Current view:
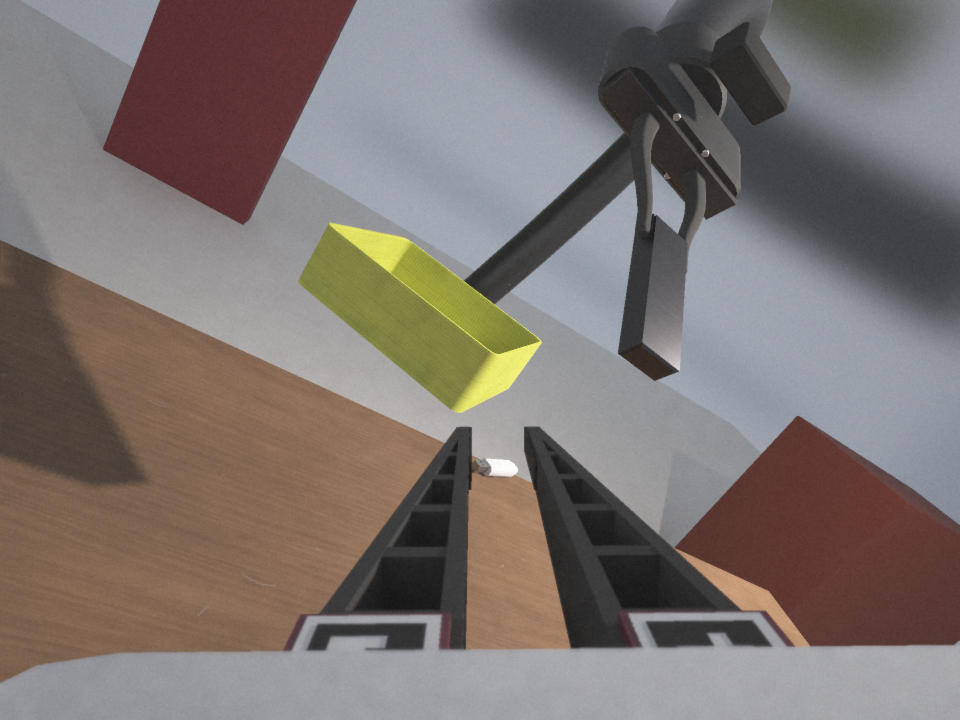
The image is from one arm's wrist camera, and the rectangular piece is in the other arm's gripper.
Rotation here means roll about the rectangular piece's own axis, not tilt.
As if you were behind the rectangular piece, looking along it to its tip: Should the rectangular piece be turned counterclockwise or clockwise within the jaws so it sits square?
counterclockwise
